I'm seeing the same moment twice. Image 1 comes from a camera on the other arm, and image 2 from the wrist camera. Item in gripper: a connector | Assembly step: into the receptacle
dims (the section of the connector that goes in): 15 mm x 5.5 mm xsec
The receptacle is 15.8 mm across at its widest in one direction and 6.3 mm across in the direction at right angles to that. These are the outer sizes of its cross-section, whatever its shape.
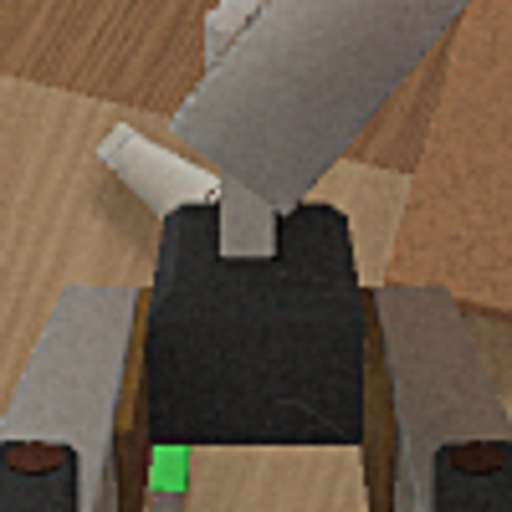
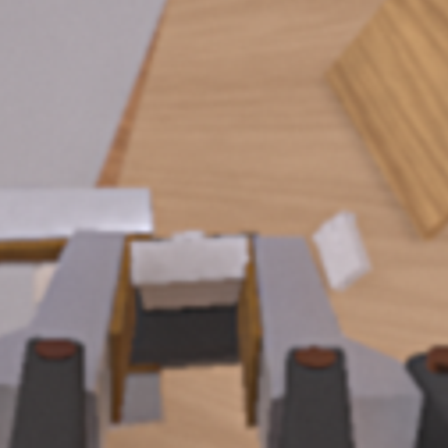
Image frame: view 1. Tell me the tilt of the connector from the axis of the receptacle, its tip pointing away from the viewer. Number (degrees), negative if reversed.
0
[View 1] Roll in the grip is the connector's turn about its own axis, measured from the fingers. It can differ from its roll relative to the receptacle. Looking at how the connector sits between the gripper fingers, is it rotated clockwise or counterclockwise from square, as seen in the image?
Counterclockwise
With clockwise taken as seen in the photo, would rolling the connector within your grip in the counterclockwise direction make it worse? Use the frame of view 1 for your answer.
Yes
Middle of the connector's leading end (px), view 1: (247, 232)
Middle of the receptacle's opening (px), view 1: (249, 234)
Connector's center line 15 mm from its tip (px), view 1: (247, 98)
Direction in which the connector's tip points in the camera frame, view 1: [0.00, 0.97, 0.23]
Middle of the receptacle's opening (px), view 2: (189, 291)
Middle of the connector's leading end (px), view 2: (189, 290)
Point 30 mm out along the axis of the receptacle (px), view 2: (190, 252)
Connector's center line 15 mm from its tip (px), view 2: (189, 272)
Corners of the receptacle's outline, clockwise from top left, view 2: (140, 275), (235, 270), (238, 307), (142, 313)
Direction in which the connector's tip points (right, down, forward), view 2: [-0.01, 0.42, 0.91]
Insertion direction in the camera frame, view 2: [-0.01, 0.42, 0.91]
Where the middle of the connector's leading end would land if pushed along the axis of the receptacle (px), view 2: (189, 290)
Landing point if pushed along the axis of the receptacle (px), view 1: (247, 234)
